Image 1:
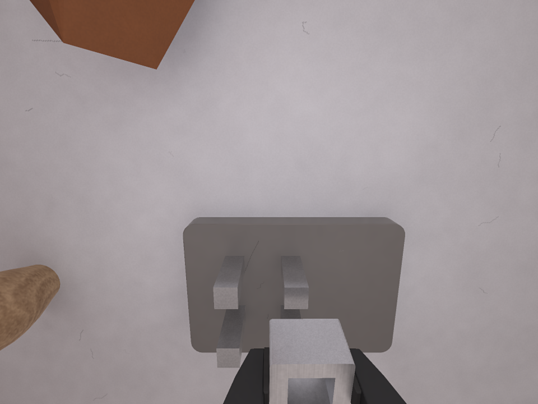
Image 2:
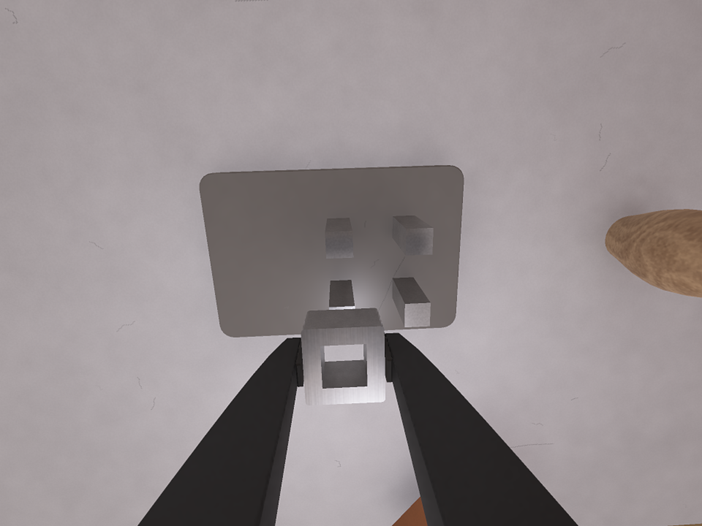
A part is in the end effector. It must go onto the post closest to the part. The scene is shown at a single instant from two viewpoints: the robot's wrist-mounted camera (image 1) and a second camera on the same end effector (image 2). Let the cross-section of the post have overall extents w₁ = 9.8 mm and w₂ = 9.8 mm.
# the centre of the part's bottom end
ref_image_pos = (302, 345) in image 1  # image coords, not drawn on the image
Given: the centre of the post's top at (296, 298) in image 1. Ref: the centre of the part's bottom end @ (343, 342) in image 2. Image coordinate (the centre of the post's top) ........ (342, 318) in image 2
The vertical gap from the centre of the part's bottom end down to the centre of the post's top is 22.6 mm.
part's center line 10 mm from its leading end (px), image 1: (307, 374)
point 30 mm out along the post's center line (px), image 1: (306, 356)
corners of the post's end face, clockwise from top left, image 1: (284, 287), (308, 287), (308, 309), (284, 309)
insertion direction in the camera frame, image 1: [0.00, -0.22, 0.97]
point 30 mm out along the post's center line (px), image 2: (344, 362)
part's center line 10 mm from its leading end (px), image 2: (343, 356)
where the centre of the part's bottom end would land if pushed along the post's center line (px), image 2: (342, 312)
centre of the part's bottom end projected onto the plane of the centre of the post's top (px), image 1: (296, 303)
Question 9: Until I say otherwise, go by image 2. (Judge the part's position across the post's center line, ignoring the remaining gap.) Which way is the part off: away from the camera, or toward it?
toward
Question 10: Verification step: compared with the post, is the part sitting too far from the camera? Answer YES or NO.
NO
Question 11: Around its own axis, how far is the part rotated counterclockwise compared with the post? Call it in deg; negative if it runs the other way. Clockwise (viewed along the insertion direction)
0.0
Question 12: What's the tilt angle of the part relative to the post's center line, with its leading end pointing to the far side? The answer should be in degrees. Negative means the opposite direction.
+5.7
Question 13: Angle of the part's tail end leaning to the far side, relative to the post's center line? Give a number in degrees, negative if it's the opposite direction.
-5.7
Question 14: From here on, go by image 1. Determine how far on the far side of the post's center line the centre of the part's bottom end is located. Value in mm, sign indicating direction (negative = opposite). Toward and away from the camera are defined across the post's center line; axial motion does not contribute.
+2.4
